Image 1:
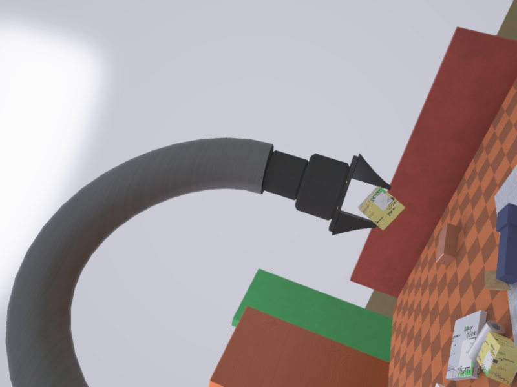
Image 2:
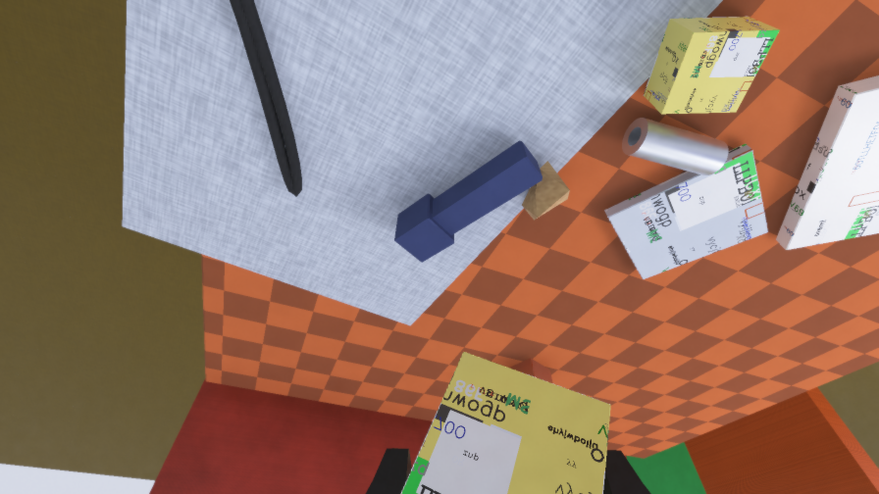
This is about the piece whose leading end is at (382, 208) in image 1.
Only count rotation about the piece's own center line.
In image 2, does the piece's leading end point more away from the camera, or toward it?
Toward
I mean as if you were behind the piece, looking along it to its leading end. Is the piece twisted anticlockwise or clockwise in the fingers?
Anticlockwise
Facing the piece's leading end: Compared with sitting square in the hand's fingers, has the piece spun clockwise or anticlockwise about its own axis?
Clockwise
